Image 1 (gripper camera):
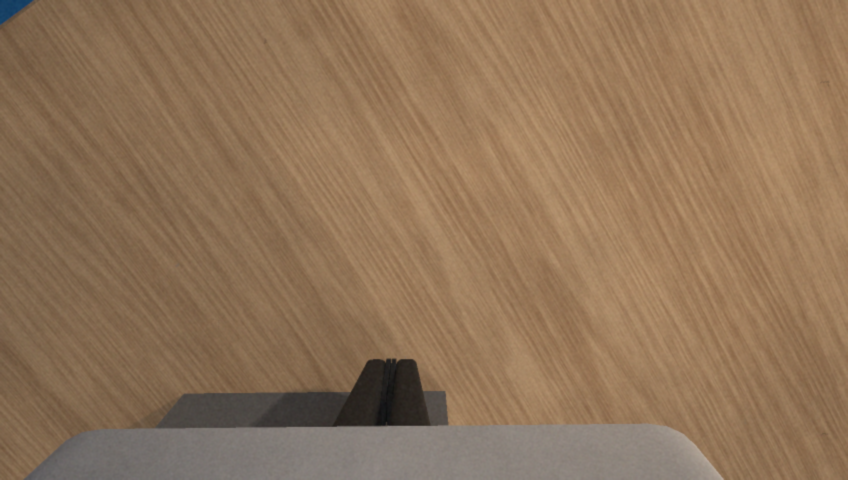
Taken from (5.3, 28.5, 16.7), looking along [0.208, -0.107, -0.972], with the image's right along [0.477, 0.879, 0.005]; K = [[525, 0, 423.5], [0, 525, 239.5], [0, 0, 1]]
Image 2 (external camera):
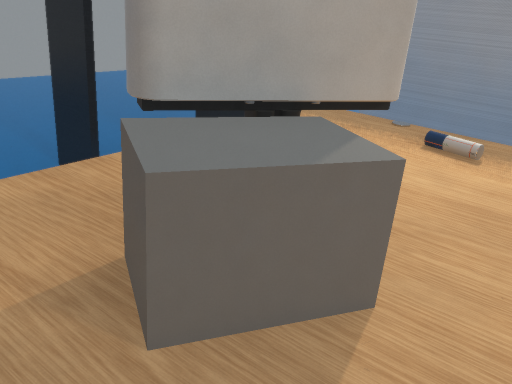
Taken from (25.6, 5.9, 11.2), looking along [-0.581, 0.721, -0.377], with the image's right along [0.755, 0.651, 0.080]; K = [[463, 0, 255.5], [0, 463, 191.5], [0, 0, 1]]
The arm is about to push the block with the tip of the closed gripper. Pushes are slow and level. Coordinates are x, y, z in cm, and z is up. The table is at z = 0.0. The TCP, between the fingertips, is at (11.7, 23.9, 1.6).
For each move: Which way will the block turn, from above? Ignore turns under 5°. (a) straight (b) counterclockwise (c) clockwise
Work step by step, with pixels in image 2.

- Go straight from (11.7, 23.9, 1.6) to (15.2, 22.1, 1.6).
Center of mass: (248, 213)
Path: (263, 197) to (295, 231)
Looking along the push, its line passes 2.8 cm left of the center of mass.
Pushing on the left turns it clockwise.
Answer: c
